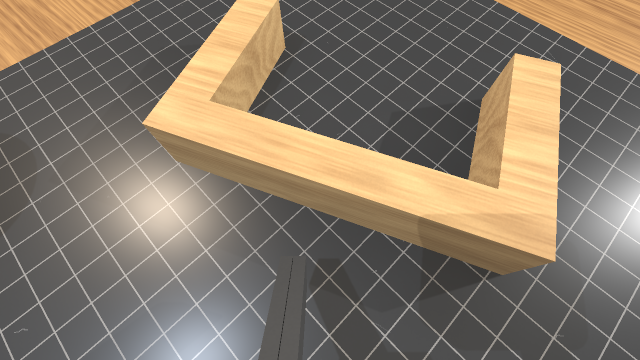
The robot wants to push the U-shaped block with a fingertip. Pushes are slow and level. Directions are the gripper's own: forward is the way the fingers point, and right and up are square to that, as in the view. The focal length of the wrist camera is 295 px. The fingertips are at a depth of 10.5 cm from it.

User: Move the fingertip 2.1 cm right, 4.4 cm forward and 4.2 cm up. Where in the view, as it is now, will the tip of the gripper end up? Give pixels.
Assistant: (345, 129)

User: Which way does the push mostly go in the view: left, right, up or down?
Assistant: up

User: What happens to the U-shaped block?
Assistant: It slides along with almost no turn.
